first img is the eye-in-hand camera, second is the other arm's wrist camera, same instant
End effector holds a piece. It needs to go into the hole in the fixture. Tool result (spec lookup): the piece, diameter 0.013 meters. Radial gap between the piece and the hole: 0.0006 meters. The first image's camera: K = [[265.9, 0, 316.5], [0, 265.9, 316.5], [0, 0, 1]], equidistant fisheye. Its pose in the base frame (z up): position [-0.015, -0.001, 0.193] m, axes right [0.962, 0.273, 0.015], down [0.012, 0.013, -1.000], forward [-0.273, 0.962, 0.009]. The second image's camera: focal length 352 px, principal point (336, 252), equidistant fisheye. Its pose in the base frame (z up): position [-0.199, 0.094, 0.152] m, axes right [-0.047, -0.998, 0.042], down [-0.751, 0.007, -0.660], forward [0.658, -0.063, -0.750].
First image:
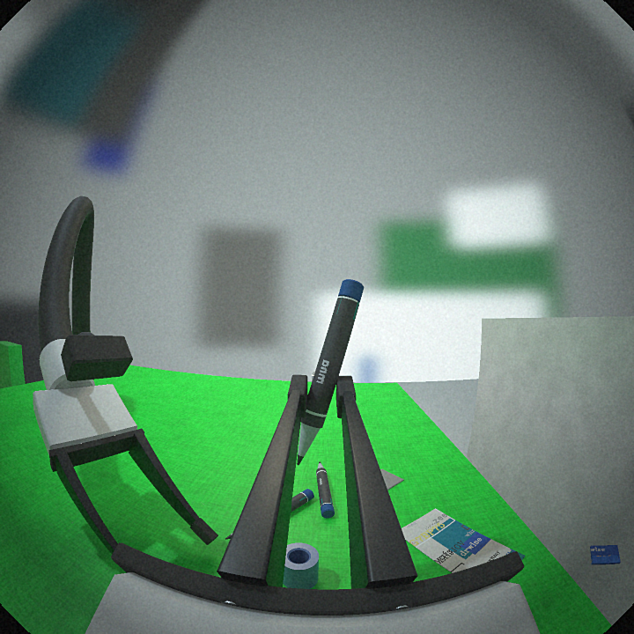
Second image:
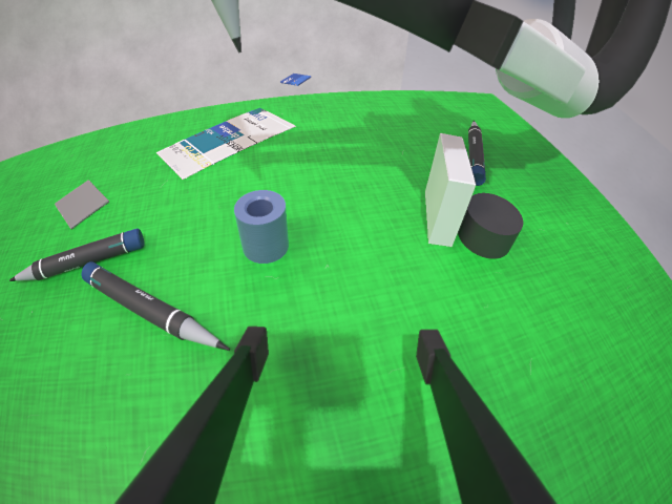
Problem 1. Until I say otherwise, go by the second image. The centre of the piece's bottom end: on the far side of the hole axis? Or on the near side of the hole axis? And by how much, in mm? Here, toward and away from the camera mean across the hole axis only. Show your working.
The second image: lower end at (240, 52), hole at (259, 206)
The first image: lower end at (297, 464), hole at (298, 555)
Let g be the gap along the axis, d the offset away from the second image's camera, and s the offset to the right in the second image
s ≈ -0.9 mm
In the second image it looks 62.4 mm out along the axis: 0.76 g + 0.65 d = 62.4
In the first image it looks 0.7 mm across the axis (right is positive): 0.99 d - 0.15 s = 0.7
Solving: g = 81.6 mm, d = 0.6 mm
=> far side, 0.6 mm
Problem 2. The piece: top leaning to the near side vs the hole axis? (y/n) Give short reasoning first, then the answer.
If it were straight, the piece would be seen about 74° from end-on
It's seen about 90° from end-on
Its top leans 90 - 74 = 16° to the far side, so its lower end points to the near side
=> no
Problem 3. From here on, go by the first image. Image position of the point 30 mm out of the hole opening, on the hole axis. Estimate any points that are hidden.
(298, 528)
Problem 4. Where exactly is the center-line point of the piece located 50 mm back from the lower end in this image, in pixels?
(324, 381)
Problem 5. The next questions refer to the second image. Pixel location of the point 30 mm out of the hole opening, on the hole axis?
(253, 158)
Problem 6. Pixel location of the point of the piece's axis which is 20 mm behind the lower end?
(227, 6)
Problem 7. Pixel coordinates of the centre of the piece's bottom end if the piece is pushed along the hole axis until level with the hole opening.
(257, 205)
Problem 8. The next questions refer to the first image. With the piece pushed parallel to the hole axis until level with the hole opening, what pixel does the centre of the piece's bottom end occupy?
(299, 554)
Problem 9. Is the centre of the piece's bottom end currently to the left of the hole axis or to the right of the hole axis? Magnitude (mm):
right, 0.7 mm
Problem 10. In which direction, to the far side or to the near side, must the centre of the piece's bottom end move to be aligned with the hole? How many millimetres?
near side, 0.8 mm
